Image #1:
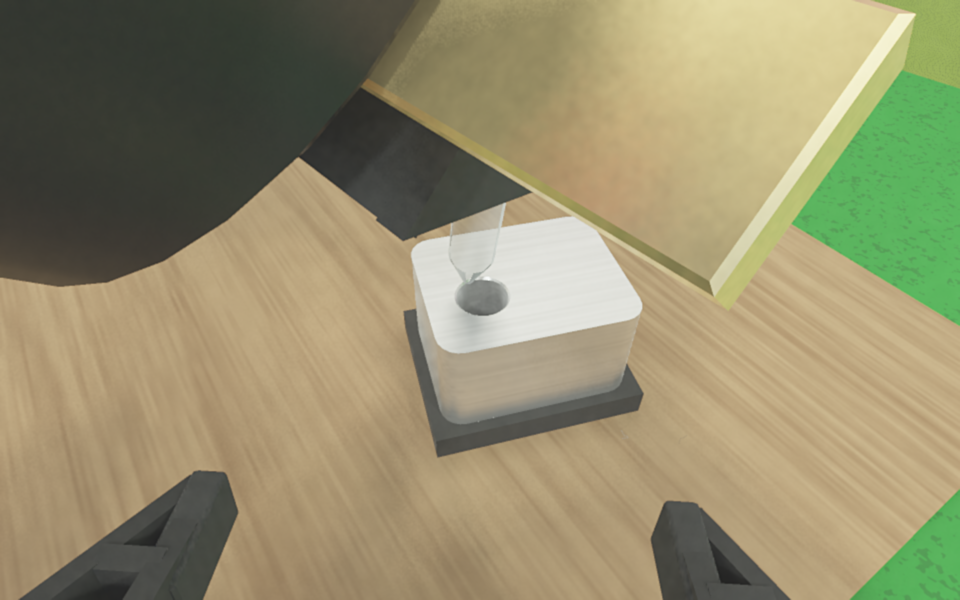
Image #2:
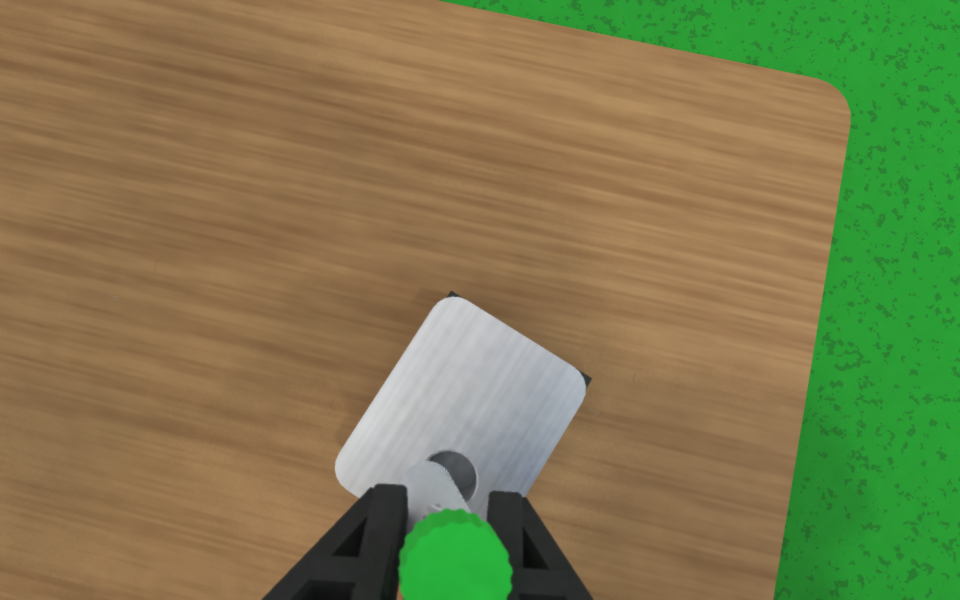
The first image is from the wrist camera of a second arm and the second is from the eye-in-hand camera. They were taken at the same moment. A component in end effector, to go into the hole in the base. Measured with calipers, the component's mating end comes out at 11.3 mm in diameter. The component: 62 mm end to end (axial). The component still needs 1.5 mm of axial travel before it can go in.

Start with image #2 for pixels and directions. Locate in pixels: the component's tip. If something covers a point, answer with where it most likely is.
(423, 478)

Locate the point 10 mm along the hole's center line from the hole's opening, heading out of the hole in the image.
(444, 487)

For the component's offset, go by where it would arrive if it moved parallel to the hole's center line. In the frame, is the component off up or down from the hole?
up

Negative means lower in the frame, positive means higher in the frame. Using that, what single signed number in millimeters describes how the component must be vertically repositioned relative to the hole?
-0.6 mm

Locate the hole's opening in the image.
(448, 480)

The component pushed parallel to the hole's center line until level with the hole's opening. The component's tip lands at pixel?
(423, 477)

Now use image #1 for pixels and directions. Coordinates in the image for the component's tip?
(467, 279)

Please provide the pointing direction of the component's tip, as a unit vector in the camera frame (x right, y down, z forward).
[-0.11, 0.57, 0.81]

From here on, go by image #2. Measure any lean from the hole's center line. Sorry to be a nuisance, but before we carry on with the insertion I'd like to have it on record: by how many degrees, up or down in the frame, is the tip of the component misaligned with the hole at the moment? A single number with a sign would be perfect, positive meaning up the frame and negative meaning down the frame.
+3°

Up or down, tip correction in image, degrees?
Down 3°

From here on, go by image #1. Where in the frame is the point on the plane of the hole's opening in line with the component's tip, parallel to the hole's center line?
(467, 283)

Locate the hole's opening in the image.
(482, 295)

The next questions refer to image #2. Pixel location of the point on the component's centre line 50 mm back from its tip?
(446, 548)

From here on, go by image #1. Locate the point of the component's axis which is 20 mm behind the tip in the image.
(475, 226)

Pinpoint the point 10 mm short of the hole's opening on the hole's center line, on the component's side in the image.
(482, 266)

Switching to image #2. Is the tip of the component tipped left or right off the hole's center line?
Left

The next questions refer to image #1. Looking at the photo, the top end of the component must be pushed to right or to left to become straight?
left
